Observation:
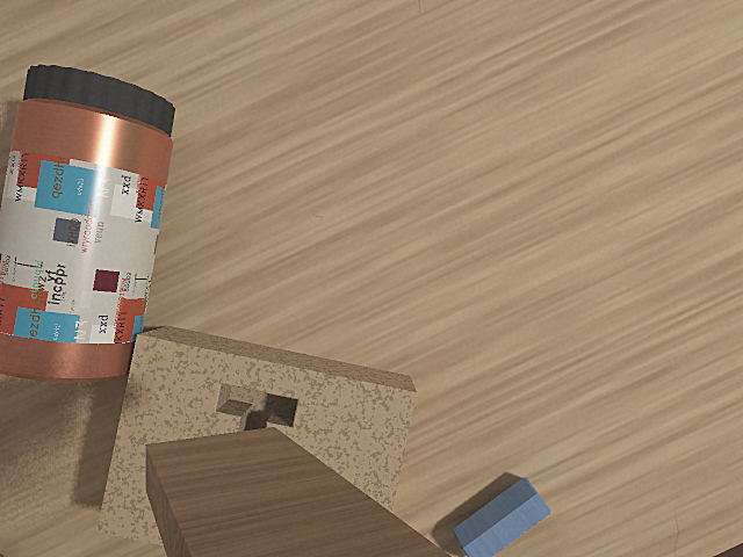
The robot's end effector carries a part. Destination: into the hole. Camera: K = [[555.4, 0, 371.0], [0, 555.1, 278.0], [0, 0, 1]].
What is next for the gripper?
Swing the part's back end 27° left, pivoting on its leading end. Twist it 12° clockwise, as seen from its back end. Move the part 9.4 mm left and 8.7 mm down in the image. Then slide it straight in.
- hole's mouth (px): [251, 430]
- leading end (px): [213, 498]
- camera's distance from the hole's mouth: 23.1 cm
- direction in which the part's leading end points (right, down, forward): [-0.47, 0.01, 0.88]
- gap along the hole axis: 87.5 mm
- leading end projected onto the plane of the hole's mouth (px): [275, 407]
